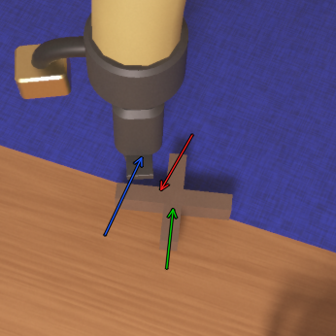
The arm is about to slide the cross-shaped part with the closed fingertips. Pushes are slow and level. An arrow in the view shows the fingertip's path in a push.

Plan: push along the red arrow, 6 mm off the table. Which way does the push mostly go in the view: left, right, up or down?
down

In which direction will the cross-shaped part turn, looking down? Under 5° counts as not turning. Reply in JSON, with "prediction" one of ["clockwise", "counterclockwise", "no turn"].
{"prediction": "counterclockwise"}
